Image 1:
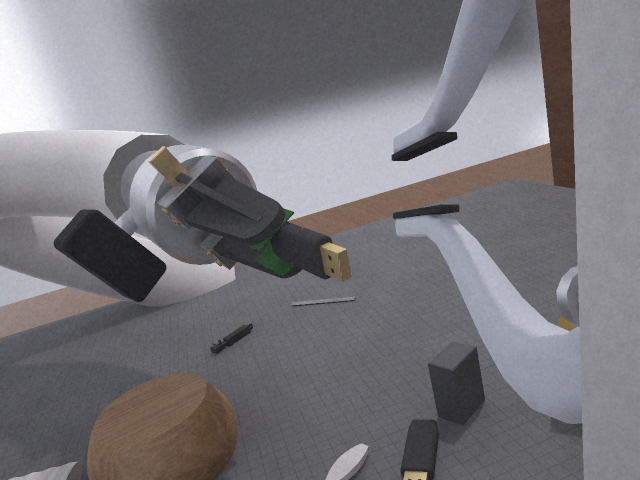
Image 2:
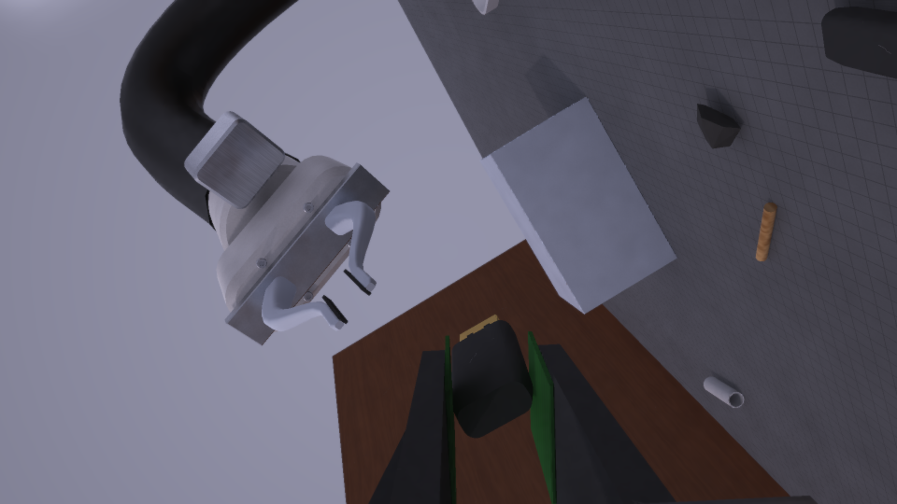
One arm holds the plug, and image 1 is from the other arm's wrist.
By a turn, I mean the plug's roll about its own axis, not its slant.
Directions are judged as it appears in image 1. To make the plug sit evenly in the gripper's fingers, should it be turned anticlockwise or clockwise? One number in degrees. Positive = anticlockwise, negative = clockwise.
28
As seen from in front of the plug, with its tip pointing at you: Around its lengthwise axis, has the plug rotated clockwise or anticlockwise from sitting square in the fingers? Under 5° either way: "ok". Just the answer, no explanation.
clockwise
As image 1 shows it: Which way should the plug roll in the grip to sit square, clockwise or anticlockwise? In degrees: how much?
anticlockwise, 28°
